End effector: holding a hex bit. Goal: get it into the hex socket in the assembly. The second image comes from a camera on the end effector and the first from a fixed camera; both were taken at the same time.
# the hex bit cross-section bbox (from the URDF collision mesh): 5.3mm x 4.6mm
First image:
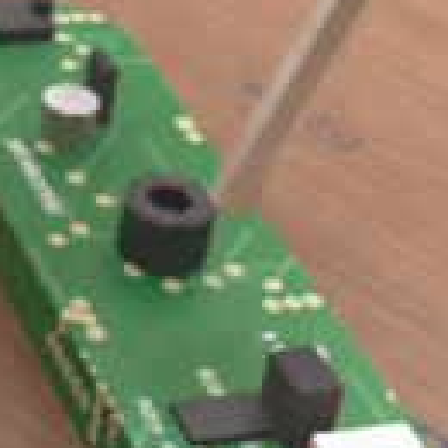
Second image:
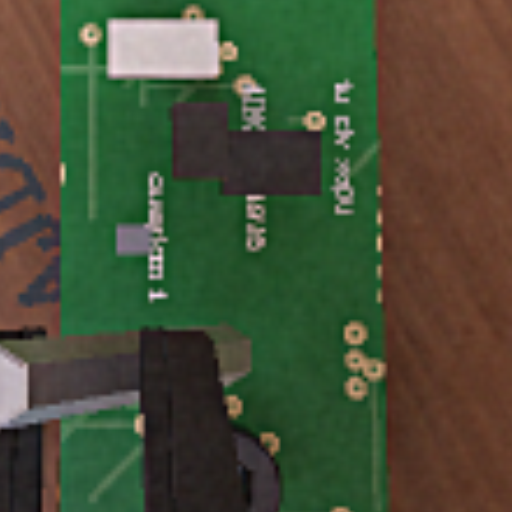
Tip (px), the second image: [228, 354]
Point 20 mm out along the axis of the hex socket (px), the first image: [200, 48]

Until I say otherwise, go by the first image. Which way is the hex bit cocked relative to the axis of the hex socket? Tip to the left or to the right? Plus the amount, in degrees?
Left, 17°

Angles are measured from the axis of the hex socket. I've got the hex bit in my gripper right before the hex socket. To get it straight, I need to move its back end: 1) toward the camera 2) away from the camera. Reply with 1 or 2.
1

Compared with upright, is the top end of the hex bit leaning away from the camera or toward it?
away
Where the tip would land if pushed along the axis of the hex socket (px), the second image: [222, 349]
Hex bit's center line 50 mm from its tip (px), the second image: [35, 380]
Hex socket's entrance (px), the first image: [171, 197]
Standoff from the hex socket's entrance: 7.5 mm

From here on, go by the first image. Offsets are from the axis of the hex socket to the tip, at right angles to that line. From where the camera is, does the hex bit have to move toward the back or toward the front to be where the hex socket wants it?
back

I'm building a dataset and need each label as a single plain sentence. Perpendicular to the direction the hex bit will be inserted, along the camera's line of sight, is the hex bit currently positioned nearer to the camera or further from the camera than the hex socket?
It is positioned nearer to the camera.
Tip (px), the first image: [226, 205]
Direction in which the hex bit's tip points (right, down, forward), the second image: [0.32, 0.21, 0.93]
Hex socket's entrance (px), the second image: [224, 488]
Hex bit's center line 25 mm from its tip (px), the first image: [338, 16]
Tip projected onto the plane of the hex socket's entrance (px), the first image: [214, 262]

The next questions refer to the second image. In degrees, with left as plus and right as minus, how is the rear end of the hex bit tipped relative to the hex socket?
+19°
